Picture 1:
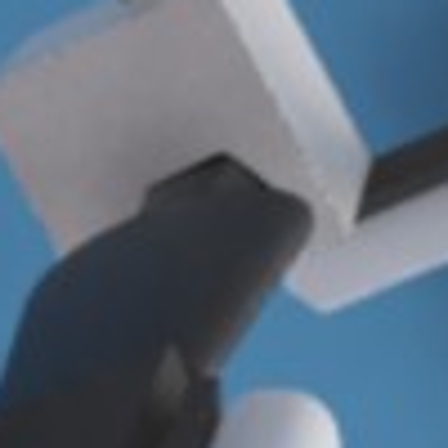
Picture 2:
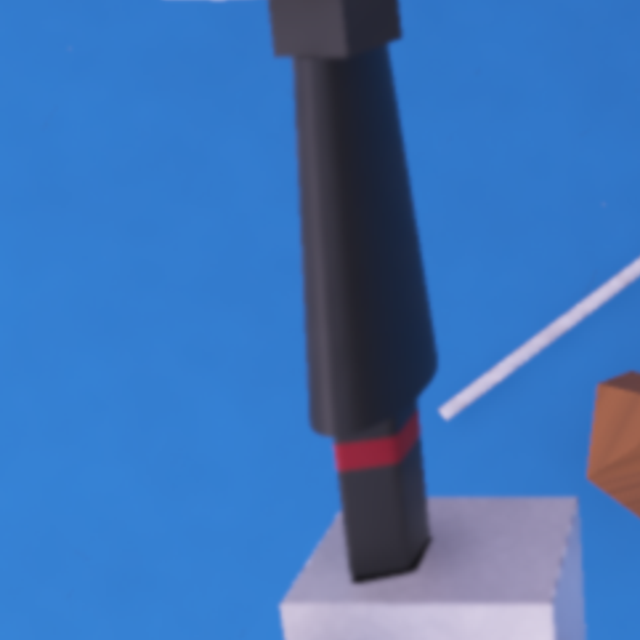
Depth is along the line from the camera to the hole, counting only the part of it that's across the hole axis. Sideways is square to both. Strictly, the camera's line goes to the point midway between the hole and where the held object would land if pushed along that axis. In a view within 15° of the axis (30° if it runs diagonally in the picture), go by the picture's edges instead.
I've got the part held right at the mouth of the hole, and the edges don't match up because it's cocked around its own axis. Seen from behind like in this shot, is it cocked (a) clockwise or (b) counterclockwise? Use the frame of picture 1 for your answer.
a
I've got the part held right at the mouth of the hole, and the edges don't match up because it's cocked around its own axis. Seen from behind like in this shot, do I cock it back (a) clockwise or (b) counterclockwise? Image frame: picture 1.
b
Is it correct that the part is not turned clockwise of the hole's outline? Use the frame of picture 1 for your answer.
No
